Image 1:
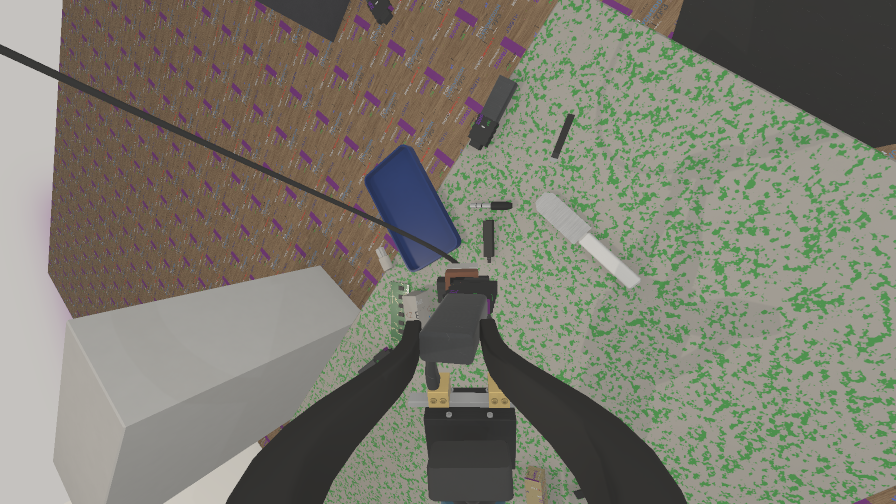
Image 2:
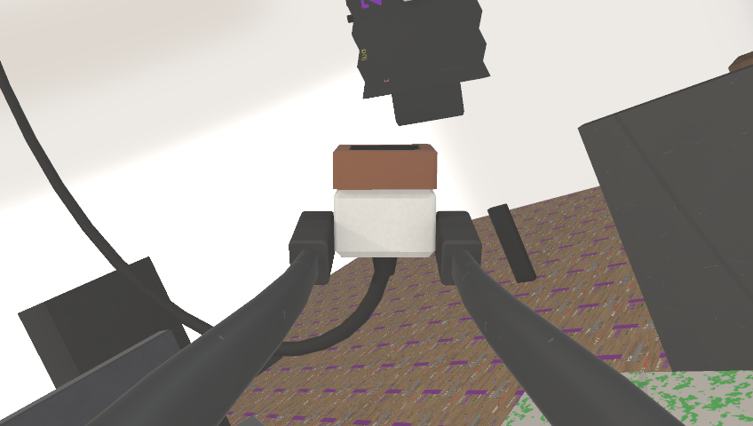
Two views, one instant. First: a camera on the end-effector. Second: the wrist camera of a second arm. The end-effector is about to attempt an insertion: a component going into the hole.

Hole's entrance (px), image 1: (461, 284)
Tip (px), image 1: (476, 283)
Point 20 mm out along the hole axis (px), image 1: (460, 295)
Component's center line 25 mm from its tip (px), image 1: (470, 297)
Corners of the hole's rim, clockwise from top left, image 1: (449, 277), (473, 276), (473, 290), (450, 291)
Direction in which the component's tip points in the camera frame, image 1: [0.24, -0.22, 0.95]
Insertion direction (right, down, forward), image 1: [0.07, -0.24, 0.97]
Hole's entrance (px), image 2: (384, 147)
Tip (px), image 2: (429, 120)
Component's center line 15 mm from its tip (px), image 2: (419, 52)
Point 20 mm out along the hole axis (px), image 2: (384, 55)
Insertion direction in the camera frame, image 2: [0.01, 0.97, 0.22]
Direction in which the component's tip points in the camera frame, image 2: [0.17, 0.97, 0.19]
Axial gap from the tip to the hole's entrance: 6 mm
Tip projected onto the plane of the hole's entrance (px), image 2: (428, 146)
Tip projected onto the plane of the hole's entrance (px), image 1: (476, 280)
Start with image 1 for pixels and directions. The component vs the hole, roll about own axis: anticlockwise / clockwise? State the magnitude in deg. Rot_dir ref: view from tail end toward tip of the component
0 degrees
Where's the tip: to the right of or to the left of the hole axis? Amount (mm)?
10 mm right
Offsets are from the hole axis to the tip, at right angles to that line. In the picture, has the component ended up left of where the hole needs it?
No
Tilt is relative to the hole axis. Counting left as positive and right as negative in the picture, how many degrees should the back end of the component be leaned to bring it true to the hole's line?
-9°
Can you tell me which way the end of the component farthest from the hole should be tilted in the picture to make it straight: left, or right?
Right
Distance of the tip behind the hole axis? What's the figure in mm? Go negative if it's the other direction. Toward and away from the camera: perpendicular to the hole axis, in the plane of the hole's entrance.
-3
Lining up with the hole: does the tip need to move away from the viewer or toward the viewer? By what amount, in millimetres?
3 mm away
